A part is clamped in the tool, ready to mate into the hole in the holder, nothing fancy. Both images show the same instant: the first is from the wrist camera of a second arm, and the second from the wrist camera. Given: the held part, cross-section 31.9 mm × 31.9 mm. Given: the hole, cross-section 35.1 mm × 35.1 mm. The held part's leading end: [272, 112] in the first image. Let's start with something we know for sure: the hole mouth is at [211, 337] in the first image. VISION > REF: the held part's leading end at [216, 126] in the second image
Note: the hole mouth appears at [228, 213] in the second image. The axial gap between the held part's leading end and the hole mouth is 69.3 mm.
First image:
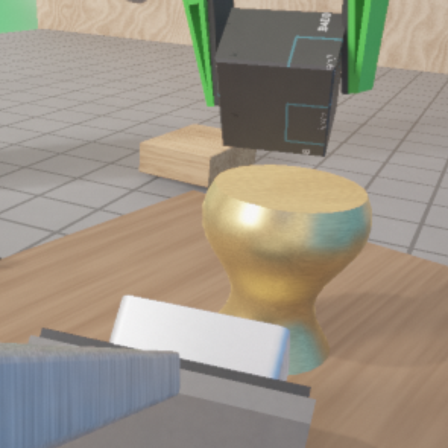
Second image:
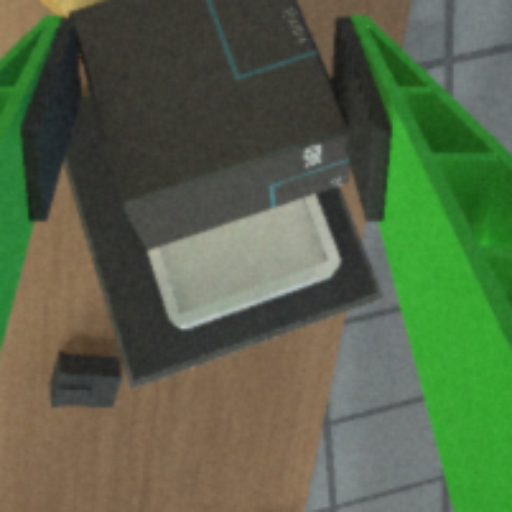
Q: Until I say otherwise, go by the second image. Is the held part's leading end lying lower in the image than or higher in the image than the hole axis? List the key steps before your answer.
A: Leading end at [216, 126], hole at [228, 213]
Gap along the axis ≈ 69.3 mm
Pushed straight in, it lands at [224, 204]
Its miss has a component of 8.9 px toward the top of the picture
Scale that way ≈ 4.35 px/mm
Offset = 8.9 / 4.35 = 2.0 mm
Answer: higher
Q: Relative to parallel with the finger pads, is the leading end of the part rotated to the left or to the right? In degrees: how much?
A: 6° right
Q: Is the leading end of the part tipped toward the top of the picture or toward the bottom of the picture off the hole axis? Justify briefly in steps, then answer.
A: Leading end at [216, 126]
20 mm back along its center line: [203, 70]
If it were straight, that would be at [213, 89]
The difference has a component of 20.1 px toward the top of the picture
At about 6.84 px/mm, that's 20.1 / 6.84 = 2.9 mm
Its tail end leans asin(2.9 / 20) = 8° that way, so its leading end points toward the bottom of the picture
Answer: down
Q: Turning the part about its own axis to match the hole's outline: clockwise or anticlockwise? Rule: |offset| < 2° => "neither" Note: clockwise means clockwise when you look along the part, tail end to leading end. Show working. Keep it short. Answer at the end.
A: Across its leading end, its midline runs from [124, 157] to [307, 96]
Matched to the hole, that would run from [125, 158] to [307, 95]
So it's rolled about 1° clockwise
Answer: neither
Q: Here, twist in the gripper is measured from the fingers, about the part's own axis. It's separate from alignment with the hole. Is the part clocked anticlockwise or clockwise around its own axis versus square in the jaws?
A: anticlockwise
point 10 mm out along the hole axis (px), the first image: [221, 301]
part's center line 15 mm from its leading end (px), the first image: [283, 73]
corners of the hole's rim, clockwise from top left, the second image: [132, 167], [274, 118], [328, 260], [180, 313]
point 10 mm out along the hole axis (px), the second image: [228, 205]
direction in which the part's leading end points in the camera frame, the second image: [0.10, 0.45, 0.89]
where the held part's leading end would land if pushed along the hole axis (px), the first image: [212, 339]
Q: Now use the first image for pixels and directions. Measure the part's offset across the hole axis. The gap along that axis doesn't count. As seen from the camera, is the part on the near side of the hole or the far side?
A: far
